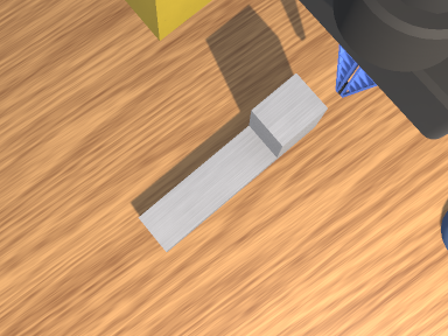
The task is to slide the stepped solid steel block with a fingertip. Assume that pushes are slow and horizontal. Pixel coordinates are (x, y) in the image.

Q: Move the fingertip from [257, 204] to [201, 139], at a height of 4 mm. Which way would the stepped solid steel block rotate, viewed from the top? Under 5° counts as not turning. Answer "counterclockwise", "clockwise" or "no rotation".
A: clockwise
